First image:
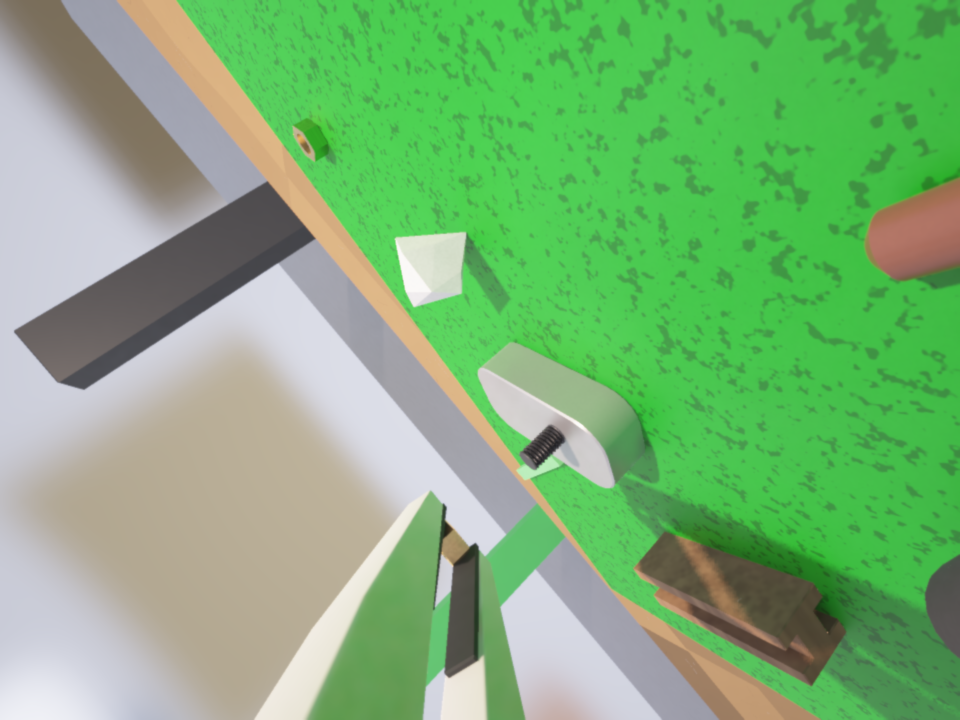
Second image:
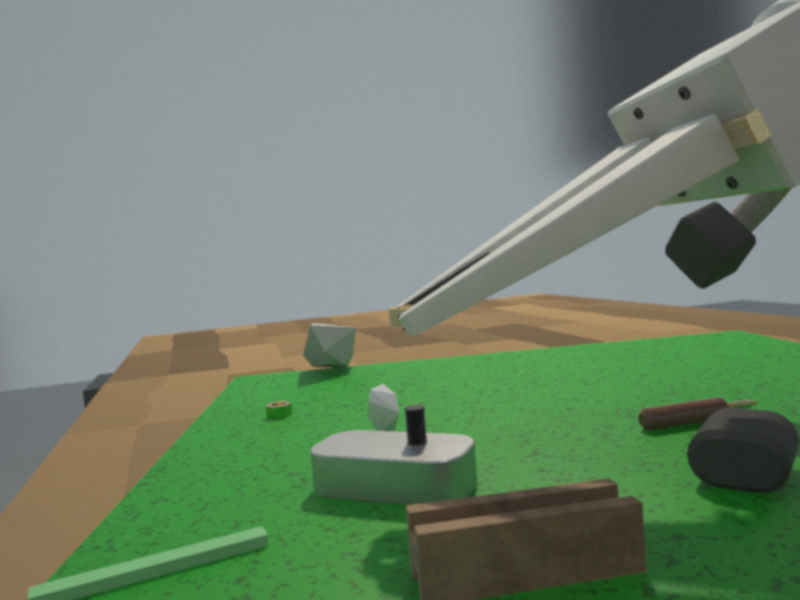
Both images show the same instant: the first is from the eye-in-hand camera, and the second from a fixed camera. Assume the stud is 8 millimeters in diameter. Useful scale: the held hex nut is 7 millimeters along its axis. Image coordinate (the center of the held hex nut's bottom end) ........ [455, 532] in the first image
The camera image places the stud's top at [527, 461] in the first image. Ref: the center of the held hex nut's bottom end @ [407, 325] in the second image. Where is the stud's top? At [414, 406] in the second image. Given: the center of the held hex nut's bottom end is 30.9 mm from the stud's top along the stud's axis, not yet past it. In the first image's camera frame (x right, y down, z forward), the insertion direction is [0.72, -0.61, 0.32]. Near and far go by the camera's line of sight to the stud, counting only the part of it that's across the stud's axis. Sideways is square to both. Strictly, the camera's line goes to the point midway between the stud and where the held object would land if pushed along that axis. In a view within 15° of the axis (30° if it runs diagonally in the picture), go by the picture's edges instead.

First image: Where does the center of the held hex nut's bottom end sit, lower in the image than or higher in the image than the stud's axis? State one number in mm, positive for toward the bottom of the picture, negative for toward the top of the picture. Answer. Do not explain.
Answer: 0.0
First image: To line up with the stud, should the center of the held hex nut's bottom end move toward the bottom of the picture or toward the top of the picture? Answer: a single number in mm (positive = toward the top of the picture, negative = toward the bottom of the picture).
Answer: 0.0
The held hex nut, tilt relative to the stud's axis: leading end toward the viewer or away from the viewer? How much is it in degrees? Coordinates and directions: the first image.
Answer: 0°
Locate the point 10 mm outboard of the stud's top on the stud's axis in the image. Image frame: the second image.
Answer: [412, 380]
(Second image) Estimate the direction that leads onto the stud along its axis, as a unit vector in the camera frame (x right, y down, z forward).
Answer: [0.08, 0.99, 0.08]
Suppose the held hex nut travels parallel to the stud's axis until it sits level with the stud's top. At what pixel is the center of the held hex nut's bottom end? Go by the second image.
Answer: [414, 406]
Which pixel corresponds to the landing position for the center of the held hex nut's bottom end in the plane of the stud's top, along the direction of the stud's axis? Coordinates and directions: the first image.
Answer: [527, 461]
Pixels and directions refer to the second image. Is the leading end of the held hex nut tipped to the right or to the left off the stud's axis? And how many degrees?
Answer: 0°
